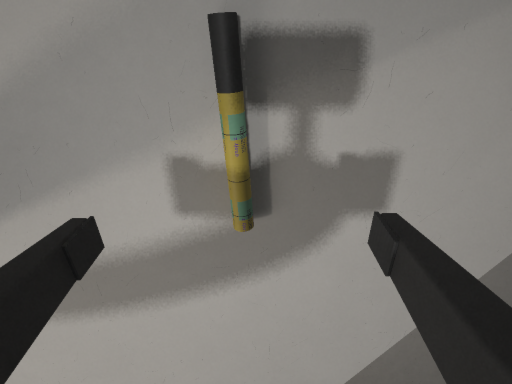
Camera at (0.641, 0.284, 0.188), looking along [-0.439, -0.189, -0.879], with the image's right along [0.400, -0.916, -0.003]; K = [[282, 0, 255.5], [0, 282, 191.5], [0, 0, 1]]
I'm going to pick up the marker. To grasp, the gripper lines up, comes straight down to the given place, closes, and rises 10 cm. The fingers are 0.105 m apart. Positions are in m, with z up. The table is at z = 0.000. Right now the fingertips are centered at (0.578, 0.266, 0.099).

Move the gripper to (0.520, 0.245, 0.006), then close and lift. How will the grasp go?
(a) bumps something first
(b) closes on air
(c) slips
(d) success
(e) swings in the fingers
d

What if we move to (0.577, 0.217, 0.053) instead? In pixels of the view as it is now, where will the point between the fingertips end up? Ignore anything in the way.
(319, 209)

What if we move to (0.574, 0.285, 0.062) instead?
(200, 179)

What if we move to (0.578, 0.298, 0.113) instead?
(140, 222)
